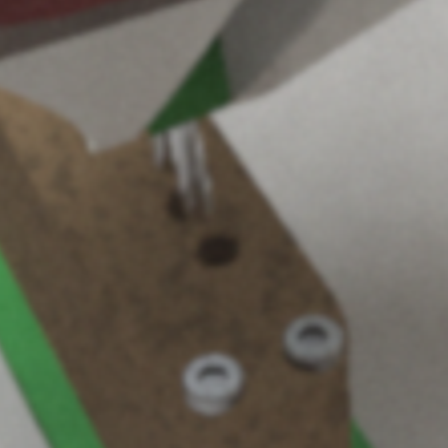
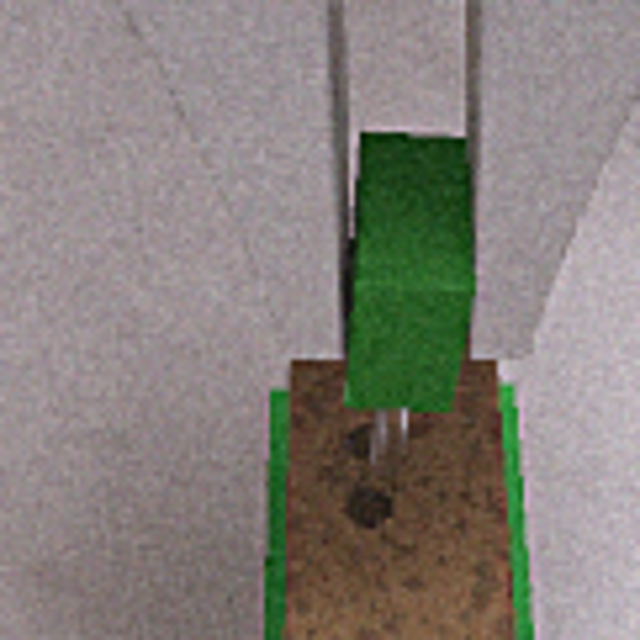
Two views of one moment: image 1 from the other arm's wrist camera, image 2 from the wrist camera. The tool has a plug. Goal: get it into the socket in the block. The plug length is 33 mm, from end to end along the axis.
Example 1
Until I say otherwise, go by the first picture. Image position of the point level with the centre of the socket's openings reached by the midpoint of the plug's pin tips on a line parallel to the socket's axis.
(188, 230)

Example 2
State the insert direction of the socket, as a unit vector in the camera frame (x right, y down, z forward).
[0.01, 0.85, 0.53]

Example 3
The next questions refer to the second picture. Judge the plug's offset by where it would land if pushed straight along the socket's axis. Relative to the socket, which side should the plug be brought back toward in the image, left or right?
Left

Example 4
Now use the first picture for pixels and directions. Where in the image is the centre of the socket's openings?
(201, 225)

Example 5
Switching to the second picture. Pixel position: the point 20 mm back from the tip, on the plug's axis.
(401, 305)

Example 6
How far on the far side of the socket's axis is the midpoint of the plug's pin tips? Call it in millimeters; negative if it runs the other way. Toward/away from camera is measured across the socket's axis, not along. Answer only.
0.0

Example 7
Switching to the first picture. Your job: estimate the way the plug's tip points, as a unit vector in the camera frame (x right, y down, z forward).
[0.10, 0.83, 0.54]

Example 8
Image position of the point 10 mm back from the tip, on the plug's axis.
(170, 117)

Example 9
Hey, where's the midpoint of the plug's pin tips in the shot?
(184, 186)

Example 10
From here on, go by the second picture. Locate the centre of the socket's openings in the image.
(368, 471)

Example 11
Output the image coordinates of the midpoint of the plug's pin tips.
(384, 433)

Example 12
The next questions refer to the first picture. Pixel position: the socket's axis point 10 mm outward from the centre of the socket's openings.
(196, 156)

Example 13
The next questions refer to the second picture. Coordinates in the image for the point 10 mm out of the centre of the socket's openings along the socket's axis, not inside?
(366, 413)

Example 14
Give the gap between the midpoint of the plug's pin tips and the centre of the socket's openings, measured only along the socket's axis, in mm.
6.5

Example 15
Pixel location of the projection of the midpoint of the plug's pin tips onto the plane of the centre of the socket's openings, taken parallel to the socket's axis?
(385, 470)
